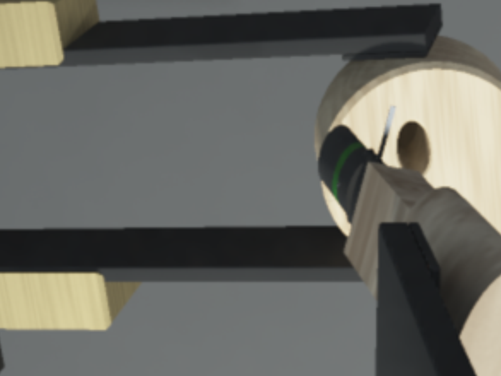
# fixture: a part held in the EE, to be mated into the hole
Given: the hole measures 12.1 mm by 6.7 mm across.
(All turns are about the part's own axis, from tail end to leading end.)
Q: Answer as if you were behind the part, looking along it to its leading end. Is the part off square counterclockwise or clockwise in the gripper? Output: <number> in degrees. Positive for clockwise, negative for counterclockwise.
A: 14
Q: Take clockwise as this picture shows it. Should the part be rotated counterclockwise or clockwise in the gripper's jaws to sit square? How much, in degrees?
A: 14° counterclockwise
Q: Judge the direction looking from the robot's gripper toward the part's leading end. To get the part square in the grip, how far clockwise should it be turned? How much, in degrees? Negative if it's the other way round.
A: -14
